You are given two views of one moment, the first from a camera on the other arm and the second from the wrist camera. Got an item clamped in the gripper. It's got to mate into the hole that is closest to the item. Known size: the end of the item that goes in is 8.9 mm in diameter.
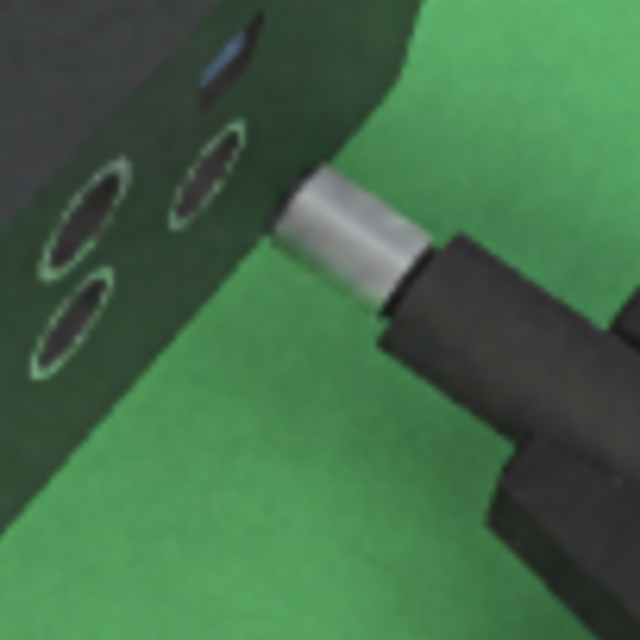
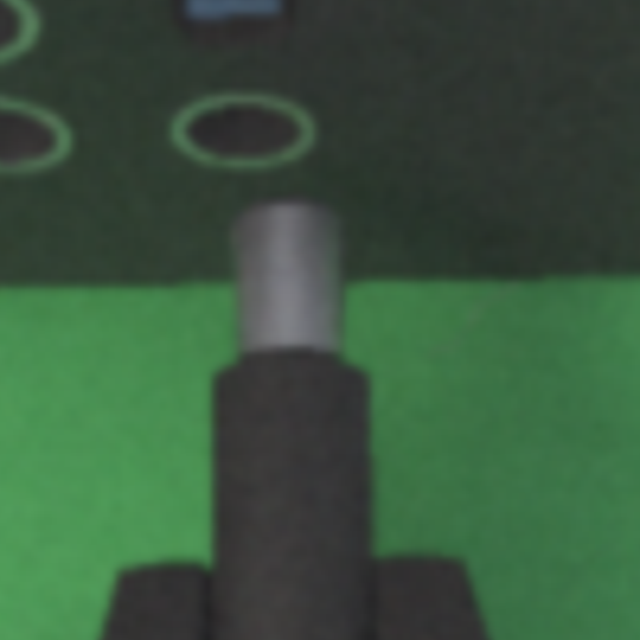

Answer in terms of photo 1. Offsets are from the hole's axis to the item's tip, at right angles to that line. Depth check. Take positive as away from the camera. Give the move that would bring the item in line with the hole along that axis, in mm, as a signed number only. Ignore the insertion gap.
-2.7

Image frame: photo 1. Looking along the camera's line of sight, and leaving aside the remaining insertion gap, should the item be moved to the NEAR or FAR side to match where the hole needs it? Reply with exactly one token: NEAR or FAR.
NEAR

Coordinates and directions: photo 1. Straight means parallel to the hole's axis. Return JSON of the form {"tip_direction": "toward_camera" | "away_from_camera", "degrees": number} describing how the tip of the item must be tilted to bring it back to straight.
{"tip_direction": "away_from_camera", "degrees": 3}

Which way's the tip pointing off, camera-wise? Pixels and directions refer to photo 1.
Toward the camera.
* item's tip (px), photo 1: (287, 196)
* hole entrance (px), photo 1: (206, 175)
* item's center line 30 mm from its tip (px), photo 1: (575, 399)
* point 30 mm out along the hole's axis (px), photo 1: (497, 367)
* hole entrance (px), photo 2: (243, 132)
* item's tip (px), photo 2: (287, 211)
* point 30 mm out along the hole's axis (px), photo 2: (246, 492)
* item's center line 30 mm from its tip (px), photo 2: (293, 583)
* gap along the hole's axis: 6.4 mm
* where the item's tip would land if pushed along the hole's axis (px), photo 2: (286, 138)
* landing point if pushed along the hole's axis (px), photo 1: (227, 158)

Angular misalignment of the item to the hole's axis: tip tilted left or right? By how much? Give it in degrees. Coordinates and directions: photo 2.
0°
